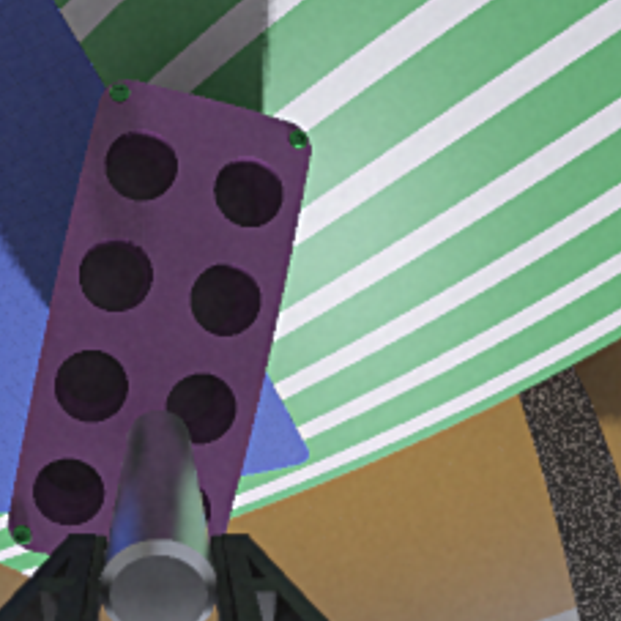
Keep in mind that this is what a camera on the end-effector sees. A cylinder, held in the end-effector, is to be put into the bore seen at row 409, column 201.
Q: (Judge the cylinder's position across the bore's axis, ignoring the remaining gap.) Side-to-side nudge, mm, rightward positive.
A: 14.5 mm

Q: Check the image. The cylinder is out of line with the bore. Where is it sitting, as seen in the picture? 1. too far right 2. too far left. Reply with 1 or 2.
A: 2

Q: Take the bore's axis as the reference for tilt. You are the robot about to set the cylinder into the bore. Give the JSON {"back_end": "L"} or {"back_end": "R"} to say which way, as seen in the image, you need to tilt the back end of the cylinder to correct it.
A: {"back_end": "R"}

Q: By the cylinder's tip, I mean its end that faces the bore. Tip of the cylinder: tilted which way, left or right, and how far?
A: 6° to the right

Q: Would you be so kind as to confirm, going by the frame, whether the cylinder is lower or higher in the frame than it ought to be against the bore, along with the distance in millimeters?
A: Lower, 6.5 mm

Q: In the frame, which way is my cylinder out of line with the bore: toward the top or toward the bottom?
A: bottom

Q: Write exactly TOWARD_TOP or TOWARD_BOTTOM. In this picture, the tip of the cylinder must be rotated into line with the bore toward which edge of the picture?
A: TOWARD_BOTTOM
